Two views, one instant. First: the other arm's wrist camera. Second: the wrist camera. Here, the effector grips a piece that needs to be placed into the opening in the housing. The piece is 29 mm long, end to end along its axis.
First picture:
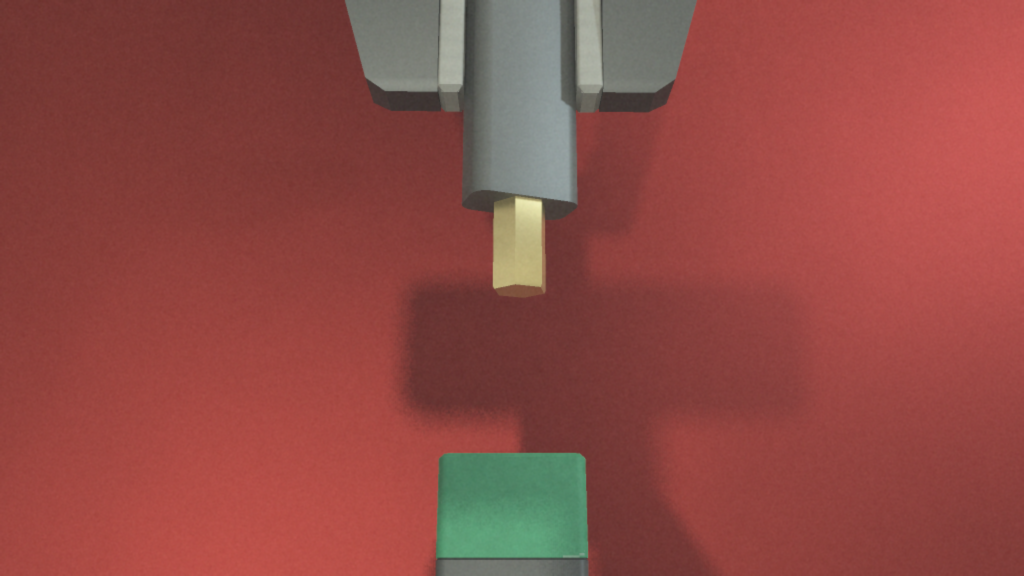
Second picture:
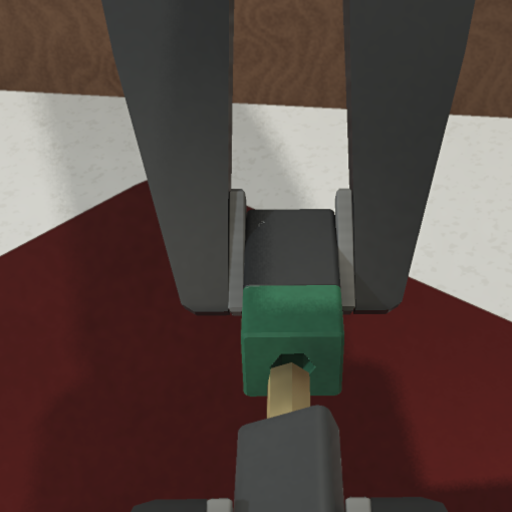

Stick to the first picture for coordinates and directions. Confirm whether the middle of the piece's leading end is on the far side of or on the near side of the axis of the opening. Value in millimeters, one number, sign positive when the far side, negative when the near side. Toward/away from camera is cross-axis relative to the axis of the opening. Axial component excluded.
-12.1
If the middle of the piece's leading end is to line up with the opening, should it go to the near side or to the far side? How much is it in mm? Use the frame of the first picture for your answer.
12.1 mm to the far side
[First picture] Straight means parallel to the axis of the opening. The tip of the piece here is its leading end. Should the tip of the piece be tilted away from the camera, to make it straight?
No
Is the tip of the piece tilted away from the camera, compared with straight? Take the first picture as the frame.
Yes
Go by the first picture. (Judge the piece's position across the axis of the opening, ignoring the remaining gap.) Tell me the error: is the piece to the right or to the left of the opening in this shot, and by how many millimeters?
To the right, 0.7 millimeters
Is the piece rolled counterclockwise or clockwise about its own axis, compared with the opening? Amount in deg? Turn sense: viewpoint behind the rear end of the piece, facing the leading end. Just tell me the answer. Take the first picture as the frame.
21° counterclockwise
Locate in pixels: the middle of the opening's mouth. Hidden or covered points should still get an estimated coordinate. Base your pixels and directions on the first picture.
(511, 464)
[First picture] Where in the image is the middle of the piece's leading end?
(519, 291)
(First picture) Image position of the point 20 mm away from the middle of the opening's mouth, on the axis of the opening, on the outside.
(511, 258)
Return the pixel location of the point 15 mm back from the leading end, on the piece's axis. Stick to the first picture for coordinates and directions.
(520, 123)
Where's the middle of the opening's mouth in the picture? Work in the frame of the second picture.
(292, 367)
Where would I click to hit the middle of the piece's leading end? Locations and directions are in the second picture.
(288, 377)
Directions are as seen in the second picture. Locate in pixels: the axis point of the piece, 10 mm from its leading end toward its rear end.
(288, 452)
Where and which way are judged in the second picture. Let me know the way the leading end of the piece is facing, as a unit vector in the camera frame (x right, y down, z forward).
[-0.02, -0.55, 0.83]
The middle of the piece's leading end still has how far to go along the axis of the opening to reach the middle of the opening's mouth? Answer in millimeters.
12.0 mm
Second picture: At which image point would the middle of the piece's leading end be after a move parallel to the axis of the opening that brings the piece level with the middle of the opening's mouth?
(287, 296)
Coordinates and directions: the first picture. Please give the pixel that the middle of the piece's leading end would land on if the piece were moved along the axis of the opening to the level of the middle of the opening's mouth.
(519, 437)
